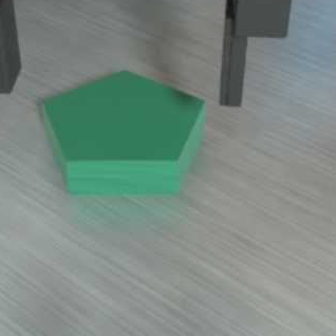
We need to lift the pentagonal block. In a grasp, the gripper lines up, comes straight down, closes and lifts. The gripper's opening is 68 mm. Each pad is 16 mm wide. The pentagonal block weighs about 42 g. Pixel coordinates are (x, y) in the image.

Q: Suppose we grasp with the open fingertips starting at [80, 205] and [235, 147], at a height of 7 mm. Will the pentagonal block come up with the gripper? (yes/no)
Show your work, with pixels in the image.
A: Way in: clear.
The fingers overlap it by 9 mm from their tips.
They meet a corner or a slope.
That's too steep for friction to hold.
Answer: no
